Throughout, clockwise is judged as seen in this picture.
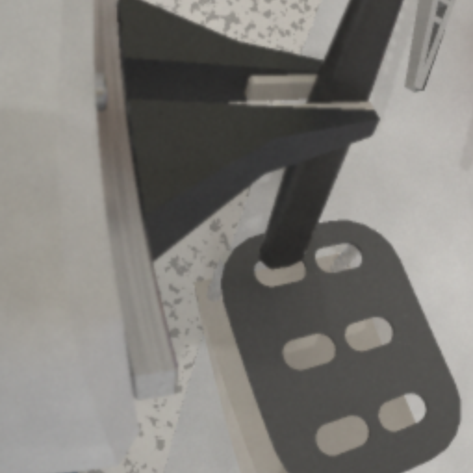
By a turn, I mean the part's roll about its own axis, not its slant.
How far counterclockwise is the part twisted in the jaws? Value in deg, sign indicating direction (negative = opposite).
0
